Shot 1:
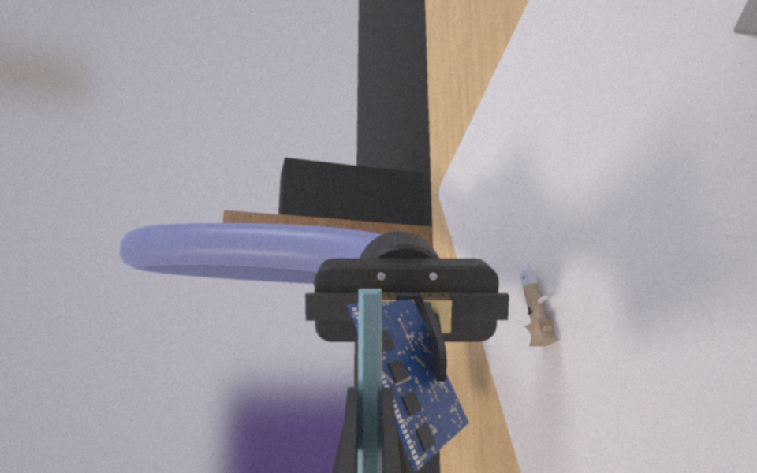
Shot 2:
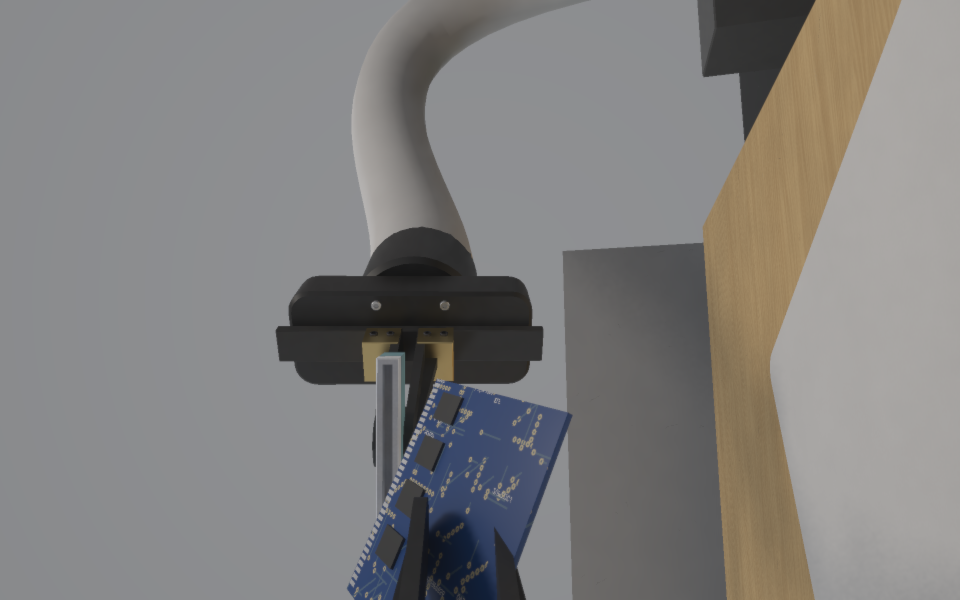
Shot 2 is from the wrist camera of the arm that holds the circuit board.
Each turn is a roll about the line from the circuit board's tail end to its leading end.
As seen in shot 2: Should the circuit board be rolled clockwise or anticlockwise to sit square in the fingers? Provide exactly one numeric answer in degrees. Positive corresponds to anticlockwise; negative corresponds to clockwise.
26
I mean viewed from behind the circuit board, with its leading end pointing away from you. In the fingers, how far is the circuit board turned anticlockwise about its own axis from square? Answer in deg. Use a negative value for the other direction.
-26
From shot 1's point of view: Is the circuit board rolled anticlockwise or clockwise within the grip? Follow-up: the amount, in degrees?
Anticlockwise, 26°
